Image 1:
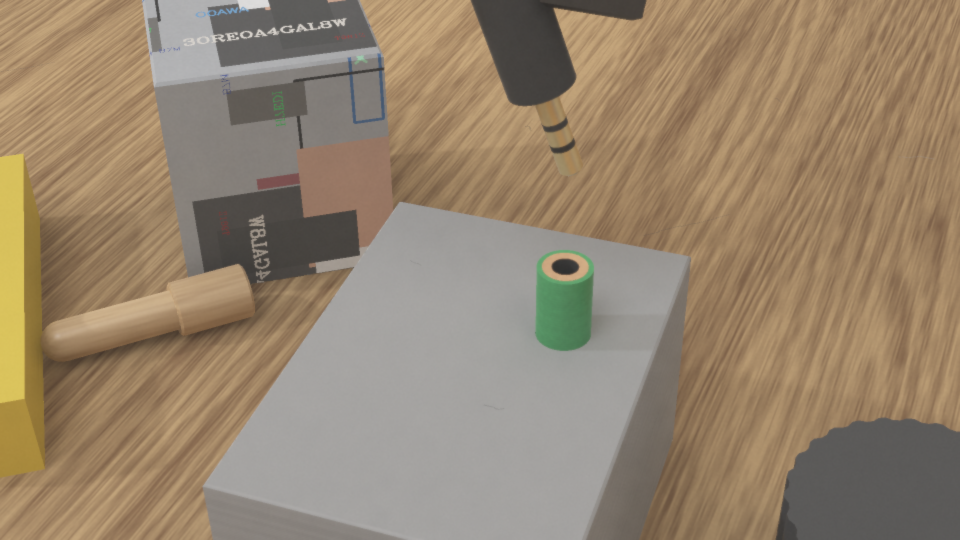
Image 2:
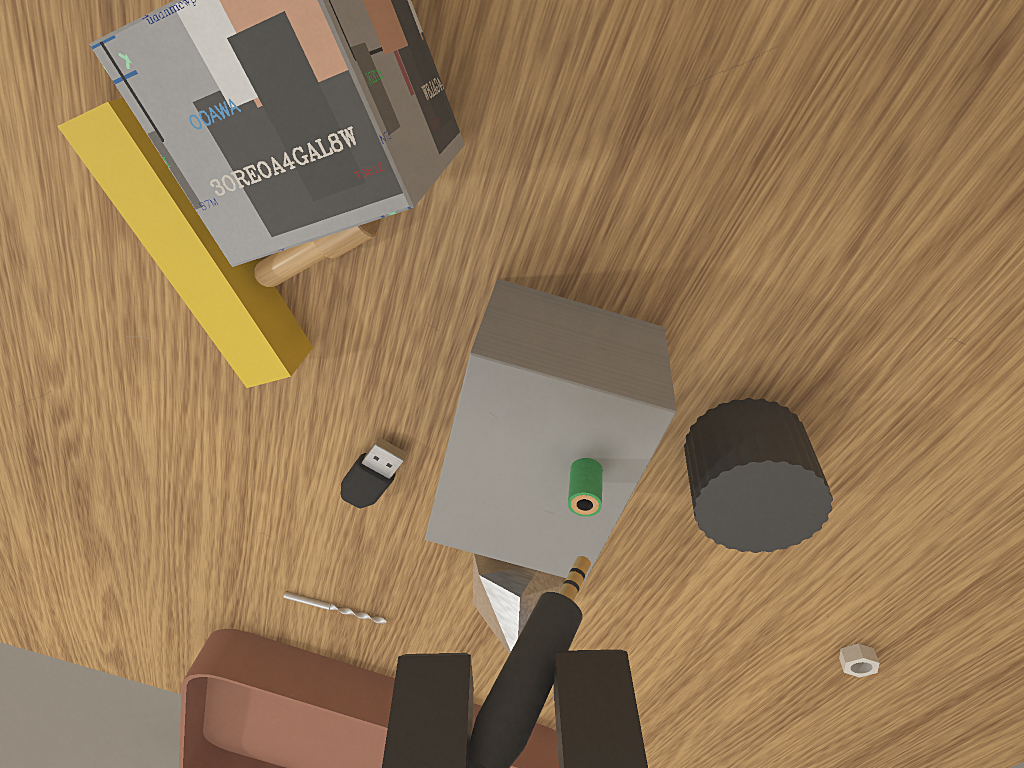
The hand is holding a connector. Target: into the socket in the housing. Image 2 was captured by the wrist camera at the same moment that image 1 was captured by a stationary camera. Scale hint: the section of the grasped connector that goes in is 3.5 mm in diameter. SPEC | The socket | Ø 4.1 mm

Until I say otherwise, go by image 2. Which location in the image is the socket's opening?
x=584, y=504
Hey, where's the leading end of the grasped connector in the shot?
x=584, y=559
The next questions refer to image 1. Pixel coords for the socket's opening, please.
x=565, y=266
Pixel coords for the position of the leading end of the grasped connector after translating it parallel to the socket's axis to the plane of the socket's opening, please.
x=568, y=267
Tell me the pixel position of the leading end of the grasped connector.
x=572, y=171
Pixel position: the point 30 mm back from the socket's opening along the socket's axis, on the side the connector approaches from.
x=571, y=88
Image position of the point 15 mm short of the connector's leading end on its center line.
x=539, y=79
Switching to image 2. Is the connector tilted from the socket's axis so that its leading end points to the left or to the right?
right
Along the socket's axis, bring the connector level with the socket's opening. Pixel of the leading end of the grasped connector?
x=586, y=505
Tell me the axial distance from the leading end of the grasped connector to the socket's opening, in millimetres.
16.8
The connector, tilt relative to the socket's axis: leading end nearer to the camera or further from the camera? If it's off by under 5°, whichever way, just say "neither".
neither
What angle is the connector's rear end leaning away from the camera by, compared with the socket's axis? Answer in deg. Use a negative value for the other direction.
-1.3
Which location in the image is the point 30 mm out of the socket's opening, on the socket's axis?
x=579, y=610
